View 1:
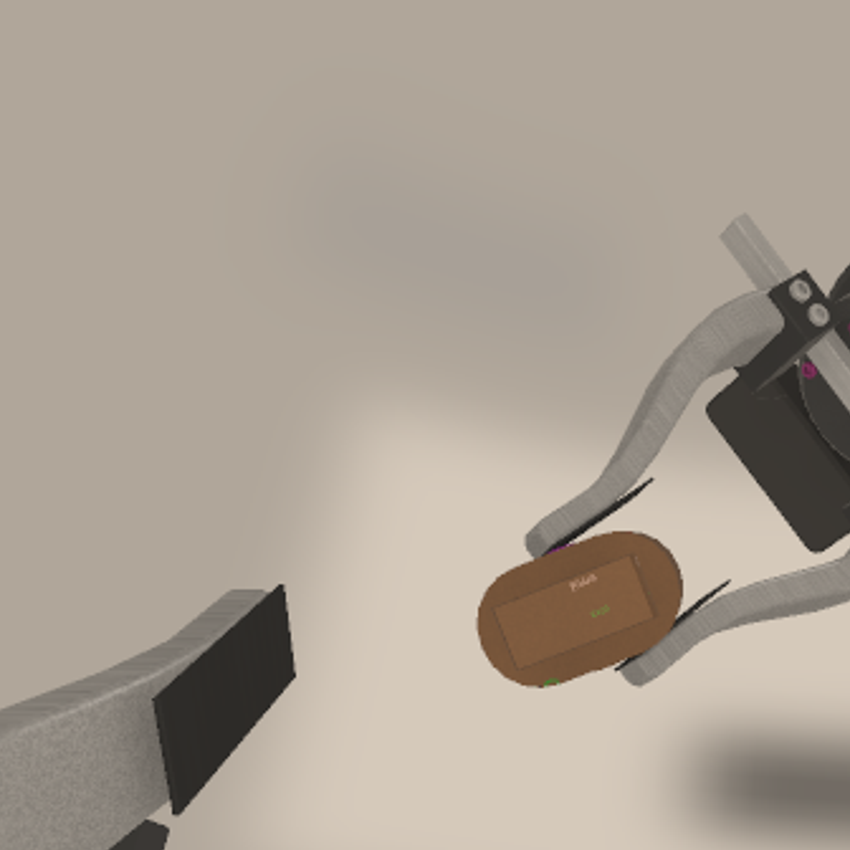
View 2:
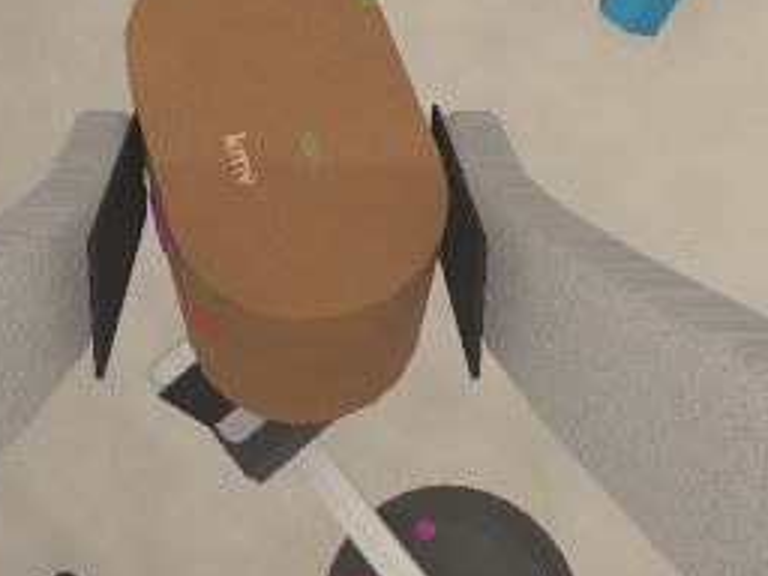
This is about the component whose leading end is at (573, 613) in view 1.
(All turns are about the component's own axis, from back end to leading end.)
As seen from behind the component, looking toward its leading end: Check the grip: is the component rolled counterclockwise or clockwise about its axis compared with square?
Counterclockwise

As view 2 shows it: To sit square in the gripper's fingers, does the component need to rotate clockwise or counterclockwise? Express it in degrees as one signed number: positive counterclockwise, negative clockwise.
-16.0

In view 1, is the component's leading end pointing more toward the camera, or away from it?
Toward

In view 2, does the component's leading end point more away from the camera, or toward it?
Away

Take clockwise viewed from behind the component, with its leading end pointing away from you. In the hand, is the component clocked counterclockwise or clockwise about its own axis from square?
Counterclockwise
